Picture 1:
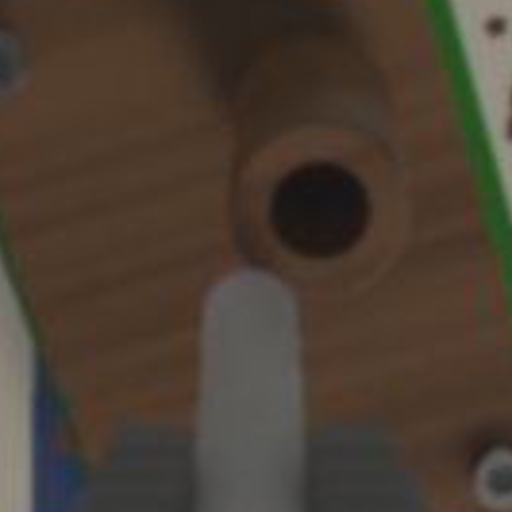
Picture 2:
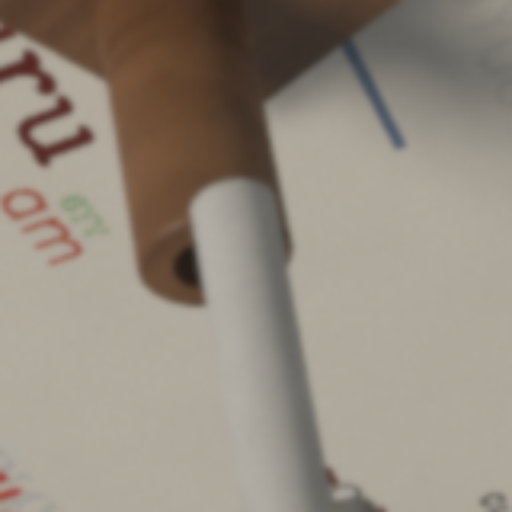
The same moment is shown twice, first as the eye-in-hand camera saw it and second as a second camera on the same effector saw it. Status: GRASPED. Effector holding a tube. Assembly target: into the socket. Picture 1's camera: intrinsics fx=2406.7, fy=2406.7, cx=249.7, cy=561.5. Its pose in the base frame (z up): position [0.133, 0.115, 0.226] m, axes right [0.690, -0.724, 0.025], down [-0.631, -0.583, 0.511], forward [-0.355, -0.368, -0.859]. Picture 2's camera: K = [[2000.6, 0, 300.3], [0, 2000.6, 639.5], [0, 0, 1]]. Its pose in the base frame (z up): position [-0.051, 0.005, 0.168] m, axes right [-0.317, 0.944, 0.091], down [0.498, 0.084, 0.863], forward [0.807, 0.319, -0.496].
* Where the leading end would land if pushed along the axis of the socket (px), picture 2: (230, 194)

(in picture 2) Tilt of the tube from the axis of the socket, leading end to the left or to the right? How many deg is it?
Right, 1°
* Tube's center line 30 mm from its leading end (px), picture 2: (285, 497)
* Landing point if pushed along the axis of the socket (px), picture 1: (250, 309)
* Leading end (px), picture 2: (232, 206)
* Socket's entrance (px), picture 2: (216, 263)
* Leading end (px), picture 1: (250, 314)
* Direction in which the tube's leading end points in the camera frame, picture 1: [0.00, -0.41, 0.91]

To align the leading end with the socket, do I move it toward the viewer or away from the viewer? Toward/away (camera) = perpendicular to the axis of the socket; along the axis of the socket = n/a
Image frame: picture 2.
Away

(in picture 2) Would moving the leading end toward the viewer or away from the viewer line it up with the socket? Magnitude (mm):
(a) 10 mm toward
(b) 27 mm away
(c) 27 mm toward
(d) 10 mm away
d
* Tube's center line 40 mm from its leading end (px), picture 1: (250, 503)
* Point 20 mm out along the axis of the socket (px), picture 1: (324, 287)

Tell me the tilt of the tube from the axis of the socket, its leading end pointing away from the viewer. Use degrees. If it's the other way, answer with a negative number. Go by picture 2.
0
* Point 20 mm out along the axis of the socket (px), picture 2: (250, 444)

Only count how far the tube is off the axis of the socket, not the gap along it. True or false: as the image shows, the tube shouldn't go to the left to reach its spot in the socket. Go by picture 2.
False
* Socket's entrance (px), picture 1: (319, 211)

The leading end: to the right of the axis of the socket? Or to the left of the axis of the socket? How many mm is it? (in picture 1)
Left, 6 mm

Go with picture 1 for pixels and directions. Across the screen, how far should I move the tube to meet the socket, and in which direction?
6 mm to the right
